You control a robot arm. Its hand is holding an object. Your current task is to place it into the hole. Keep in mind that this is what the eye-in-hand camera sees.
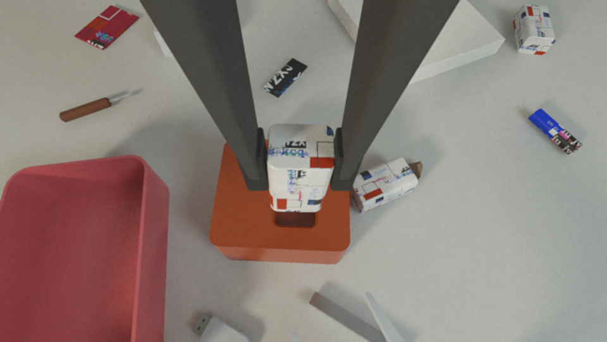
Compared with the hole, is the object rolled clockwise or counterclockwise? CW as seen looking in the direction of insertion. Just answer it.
Counterclockwise
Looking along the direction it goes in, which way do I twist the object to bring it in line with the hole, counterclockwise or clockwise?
Twist it 2° clockwise.
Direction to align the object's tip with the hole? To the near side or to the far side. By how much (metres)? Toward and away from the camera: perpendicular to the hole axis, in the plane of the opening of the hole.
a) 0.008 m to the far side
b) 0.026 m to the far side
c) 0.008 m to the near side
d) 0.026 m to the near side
a
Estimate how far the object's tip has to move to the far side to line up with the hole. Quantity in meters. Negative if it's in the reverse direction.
0.008
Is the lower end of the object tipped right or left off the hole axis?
Left
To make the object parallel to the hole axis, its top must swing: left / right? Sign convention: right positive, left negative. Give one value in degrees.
-3
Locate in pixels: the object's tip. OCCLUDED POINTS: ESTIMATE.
x=296, y=192
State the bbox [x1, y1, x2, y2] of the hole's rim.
[273, 193, 316, 225]
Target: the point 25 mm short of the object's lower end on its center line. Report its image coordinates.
x=298, y=174
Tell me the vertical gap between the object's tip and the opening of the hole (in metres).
0.049 m
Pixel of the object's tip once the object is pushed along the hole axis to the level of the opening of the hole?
x=296, y=219
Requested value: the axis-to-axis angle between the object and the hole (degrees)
3°
